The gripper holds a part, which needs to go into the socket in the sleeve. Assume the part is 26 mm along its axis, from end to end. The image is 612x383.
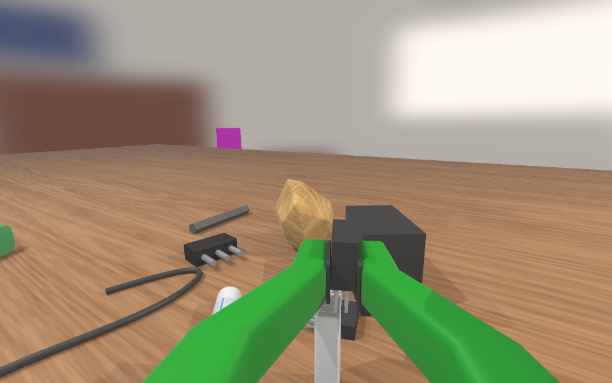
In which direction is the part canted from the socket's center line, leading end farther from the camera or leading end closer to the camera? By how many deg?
0.1° farther
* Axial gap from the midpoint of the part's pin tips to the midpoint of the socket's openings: 0.14 cm
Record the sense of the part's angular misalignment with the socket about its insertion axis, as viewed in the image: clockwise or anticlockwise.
anticlockwise
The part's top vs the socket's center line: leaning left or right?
Right
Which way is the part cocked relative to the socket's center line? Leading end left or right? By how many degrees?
2.1° left
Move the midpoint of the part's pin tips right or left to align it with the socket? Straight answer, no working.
Left
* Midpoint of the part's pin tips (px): [340, 296]
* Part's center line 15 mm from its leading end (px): [342, 258]
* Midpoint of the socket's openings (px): [329, 298]
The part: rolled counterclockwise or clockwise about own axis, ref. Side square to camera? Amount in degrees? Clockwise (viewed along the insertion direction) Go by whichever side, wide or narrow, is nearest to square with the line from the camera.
3.0° counterclockwise
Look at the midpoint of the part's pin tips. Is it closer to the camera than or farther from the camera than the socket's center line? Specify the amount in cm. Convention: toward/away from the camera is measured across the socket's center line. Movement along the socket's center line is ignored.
0.04 cm closer
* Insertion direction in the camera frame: [0.01, 0.98, 0.22]
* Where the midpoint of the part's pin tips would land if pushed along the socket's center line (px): [340, 300]
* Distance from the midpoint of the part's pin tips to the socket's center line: 0.41 cm
